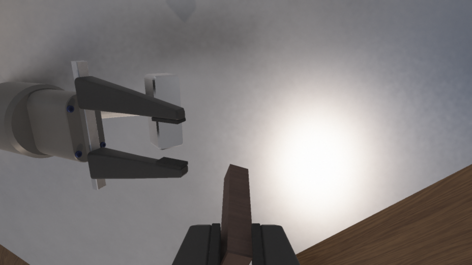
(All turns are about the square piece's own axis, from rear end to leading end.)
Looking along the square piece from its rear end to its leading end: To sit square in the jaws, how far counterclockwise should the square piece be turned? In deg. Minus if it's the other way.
+19
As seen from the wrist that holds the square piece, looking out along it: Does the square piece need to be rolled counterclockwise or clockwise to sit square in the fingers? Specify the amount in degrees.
Counterclockwise, 19°
